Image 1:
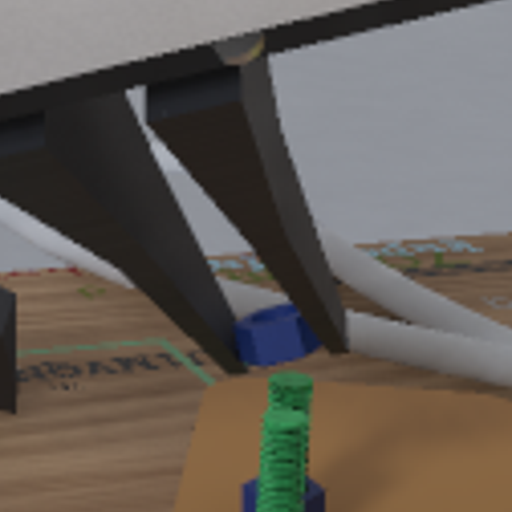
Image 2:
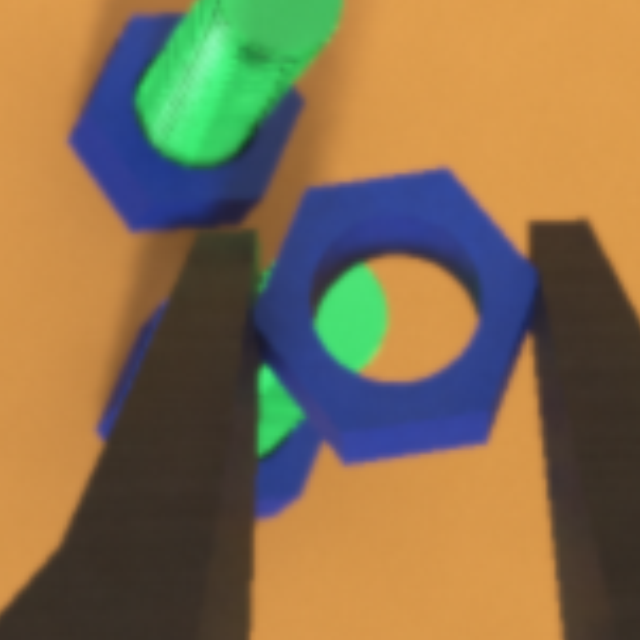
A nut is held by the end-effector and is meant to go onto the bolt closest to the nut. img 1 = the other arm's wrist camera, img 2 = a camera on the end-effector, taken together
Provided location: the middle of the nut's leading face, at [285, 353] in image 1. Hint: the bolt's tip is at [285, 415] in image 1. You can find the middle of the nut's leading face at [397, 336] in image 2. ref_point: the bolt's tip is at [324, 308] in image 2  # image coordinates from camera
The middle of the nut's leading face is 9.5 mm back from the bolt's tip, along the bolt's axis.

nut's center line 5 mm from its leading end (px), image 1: [275, 315]
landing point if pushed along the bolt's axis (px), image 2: [328, 395]
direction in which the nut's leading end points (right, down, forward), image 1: [0.27, 0.93, 0.25]
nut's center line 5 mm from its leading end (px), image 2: [395, 297]
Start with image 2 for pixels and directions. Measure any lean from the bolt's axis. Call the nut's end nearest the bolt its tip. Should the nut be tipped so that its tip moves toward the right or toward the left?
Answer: Its tip should move toward the left.
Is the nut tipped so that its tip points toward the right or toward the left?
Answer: Its tip points toward the right.
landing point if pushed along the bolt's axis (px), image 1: [281, 425]
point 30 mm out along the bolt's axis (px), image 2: [573, 70]
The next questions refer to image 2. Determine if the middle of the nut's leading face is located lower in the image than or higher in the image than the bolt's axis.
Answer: lower
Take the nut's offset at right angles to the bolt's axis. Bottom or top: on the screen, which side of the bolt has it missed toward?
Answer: bottom
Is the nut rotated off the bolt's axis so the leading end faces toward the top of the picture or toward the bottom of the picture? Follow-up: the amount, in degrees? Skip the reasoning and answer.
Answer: down, 1°
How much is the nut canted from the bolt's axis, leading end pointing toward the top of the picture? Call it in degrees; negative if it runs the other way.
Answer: -1
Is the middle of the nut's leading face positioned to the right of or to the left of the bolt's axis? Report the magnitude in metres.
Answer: 0.000 m
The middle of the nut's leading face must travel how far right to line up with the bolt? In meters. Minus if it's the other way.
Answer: 0.000
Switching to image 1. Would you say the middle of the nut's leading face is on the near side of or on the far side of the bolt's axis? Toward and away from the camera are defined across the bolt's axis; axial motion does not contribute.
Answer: near side
